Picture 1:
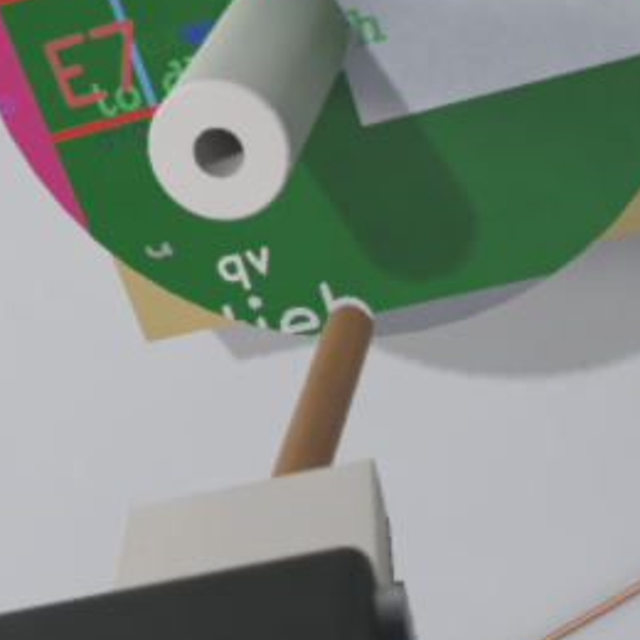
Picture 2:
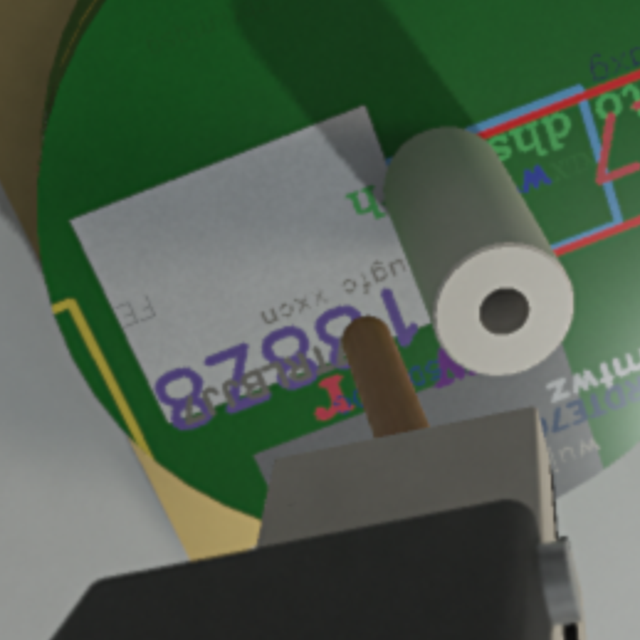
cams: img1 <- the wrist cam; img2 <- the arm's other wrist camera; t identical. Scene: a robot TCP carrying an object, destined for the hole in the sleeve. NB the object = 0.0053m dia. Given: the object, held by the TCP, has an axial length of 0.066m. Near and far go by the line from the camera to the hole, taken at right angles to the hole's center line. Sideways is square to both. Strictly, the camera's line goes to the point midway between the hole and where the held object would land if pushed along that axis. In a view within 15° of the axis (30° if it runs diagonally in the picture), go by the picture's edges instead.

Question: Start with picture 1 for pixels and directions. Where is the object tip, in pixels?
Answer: (350, 327)
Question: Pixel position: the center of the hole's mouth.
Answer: (218, 153)
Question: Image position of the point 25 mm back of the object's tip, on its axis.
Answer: (306, 456)
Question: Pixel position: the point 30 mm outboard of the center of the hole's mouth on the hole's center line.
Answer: (156, 261)
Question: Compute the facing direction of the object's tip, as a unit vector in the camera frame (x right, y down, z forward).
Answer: [0.21, -0.62, 0.76]
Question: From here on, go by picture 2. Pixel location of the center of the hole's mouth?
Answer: (504, 311)
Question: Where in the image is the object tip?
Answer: (366, 339)
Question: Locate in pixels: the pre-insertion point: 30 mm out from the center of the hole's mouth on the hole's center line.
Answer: (559, 426)
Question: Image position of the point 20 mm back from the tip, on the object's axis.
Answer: (396, 417)
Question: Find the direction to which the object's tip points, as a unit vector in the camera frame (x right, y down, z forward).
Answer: [-0.17, -0.47, 0.86]
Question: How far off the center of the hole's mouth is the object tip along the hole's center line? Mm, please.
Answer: 23.9 mm
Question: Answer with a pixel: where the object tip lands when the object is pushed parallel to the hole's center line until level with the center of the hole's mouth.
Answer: (339, 253)
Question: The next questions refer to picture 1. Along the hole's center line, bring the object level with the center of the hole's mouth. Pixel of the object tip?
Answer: (380, 235)
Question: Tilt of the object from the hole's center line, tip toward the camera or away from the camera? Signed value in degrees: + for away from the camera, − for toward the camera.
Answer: -3
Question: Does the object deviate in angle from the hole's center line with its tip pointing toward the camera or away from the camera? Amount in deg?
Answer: toward, 3°
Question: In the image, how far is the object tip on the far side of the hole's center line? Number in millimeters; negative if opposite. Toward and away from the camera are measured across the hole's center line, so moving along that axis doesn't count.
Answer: 0.7
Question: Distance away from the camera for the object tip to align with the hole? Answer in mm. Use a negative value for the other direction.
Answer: -0.7
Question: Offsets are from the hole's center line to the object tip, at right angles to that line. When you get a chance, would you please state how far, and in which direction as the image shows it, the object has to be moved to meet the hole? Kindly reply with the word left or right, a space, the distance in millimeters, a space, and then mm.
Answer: left 21.6 mm
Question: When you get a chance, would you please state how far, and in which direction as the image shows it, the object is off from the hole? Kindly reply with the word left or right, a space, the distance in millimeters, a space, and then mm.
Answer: right 21.6 mm
